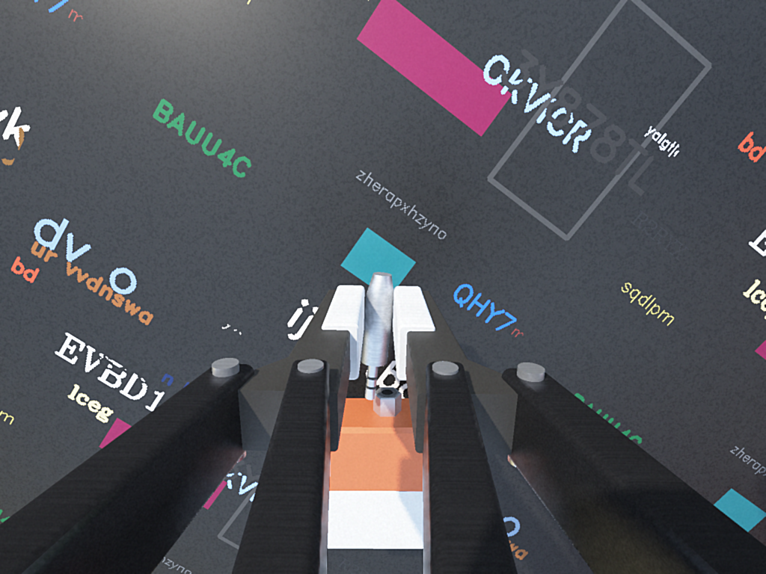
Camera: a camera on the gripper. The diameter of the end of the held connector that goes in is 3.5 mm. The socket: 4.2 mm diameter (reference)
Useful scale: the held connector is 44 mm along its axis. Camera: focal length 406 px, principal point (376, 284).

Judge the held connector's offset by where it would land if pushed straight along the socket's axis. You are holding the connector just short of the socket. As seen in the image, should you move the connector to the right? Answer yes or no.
Yes
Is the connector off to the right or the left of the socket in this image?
The left
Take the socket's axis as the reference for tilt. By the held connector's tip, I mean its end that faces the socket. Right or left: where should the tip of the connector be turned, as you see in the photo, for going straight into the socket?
right
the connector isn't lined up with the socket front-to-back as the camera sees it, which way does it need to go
back, away from the camera
